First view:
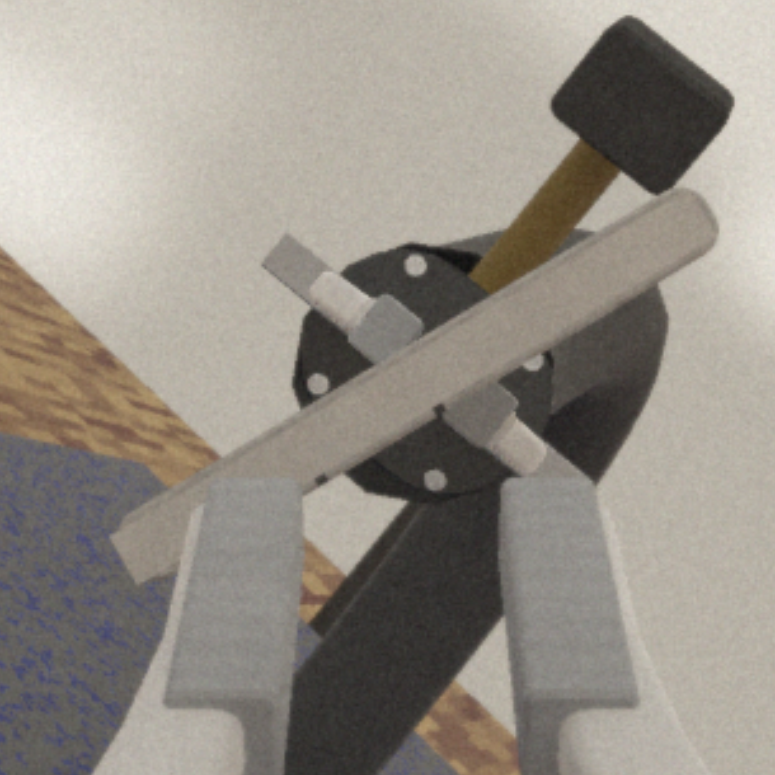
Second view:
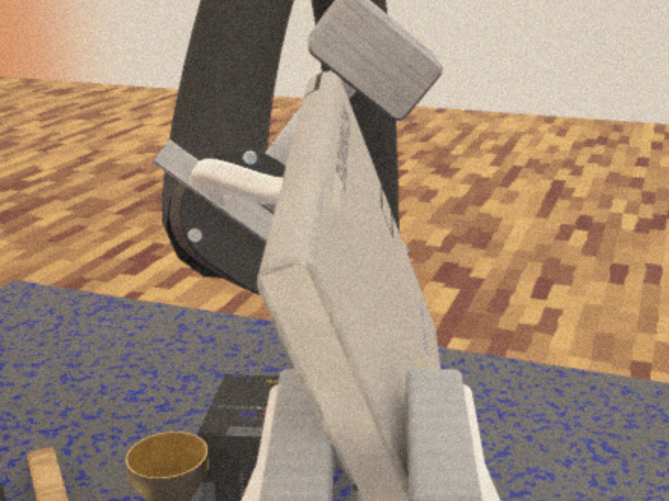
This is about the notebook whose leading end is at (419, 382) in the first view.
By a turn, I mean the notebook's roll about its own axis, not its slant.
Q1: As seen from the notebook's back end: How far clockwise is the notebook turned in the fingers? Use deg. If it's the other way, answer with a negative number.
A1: -20
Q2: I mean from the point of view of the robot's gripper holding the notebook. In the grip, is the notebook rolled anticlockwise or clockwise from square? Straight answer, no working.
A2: Anticlockwise
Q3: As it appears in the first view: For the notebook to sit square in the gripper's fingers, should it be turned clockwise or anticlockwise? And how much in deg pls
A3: Anticlockwise, 20 deg
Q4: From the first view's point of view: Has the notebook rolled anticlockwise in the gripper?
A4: No
